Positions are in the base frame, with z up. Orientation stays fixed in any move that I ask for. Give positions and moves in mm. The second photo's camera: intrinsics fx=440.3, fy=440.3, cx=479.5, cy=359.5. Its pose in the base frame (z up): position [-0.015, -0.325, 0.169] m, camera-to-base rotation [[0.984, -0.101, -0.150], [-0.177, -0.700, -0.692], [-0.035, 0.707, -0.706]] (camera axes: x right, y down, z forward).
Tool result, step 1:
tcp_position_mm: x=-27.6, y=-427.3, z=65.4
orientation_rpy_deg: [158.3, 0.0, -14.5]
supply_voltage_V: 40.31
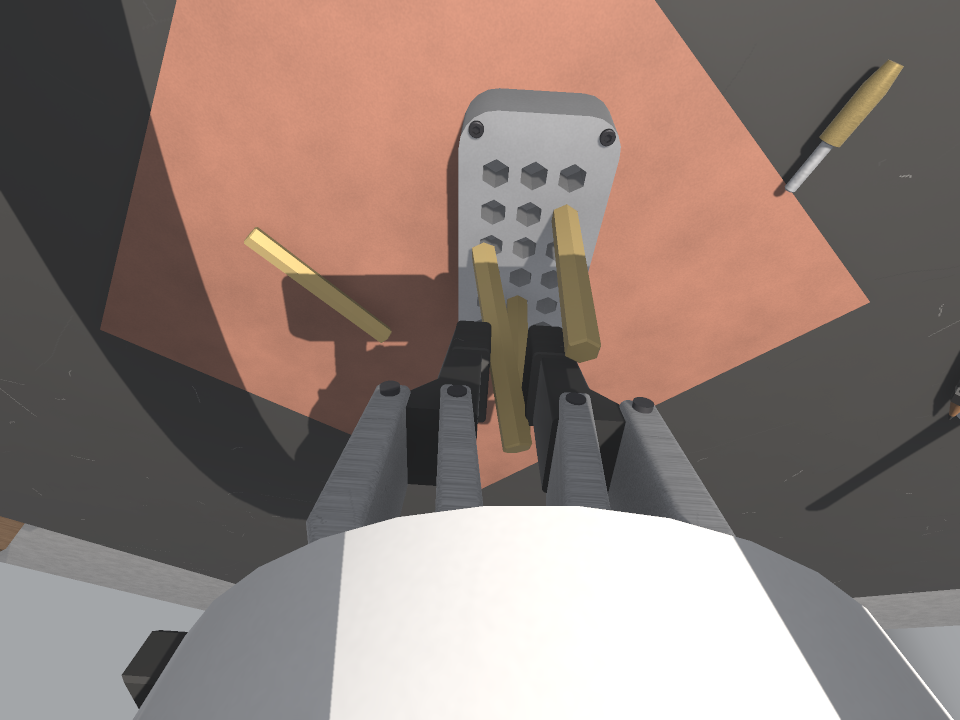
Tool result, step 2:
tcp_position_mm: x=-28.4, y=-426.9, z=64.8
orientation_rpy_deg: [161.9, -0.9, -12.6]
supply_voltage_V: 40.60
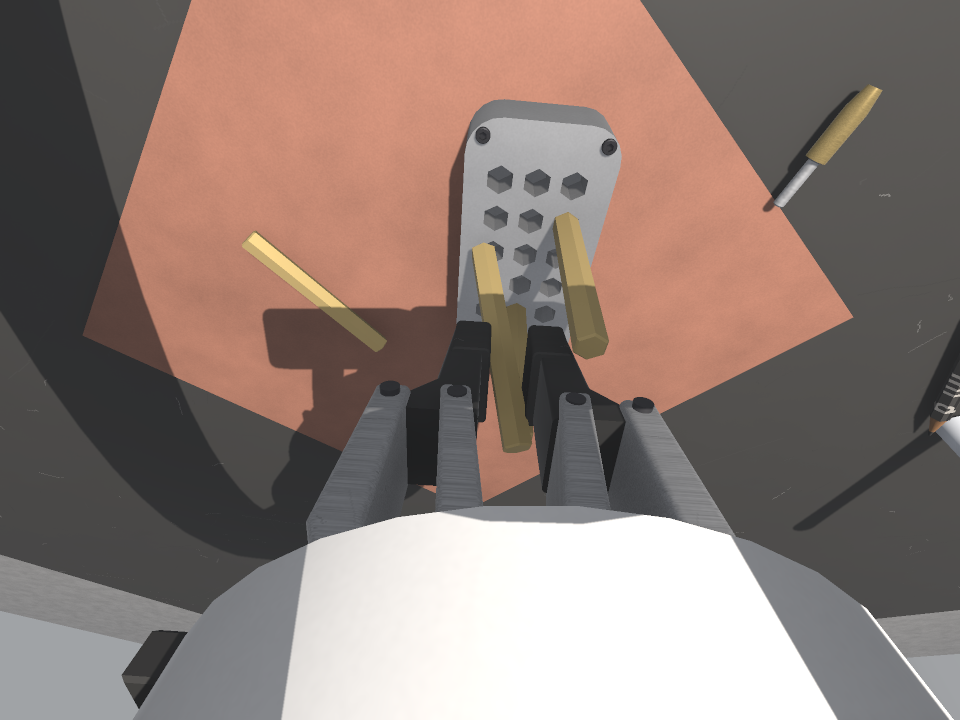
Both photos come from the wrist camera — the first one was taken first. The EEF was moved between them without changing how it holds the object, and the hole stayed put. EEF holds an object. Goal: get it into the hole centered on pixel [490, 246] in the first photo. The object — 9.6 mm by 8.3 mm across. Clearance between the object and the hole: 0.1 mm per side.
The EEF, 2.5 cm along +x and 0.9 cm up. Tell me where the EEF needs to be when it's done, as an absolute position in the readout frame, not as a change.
x=-3.4, y=-426.9, z=73.8
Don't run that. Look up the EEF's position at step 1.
x=-27.6, y=-427.3, z=65.4
